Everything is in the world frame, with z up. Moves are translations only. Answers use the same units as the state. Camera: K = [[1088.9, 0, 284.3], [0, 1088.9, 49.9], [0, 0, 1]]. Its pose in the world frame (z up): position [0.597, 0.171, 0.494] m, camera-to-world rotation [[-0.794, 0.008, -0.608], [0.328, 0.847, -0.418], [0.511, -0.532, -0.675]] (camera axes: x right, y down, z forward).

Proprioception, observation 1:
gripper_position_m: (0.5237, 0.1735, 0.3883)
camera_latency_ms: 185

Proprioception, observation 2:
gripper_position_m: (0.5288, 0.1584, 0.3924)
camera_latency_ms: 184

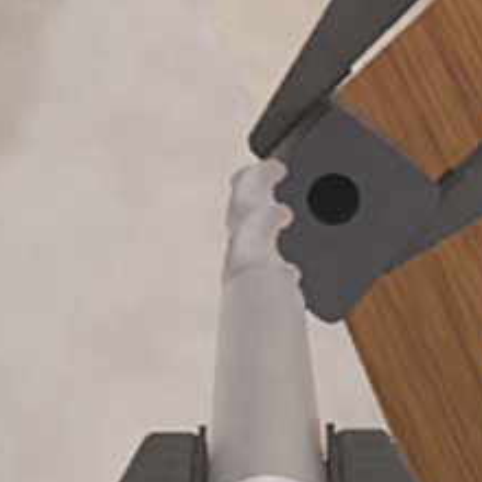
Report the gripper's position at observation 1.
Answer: (0.5237, 0.1735, 0.3883)
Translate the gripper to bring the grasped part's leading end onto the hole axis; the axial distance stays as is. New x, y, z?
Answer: (0.5137, 0.1737, 0.3944)
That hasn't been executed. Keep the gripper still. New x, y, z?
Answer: (0.5288, 0.1584, 0.3924)
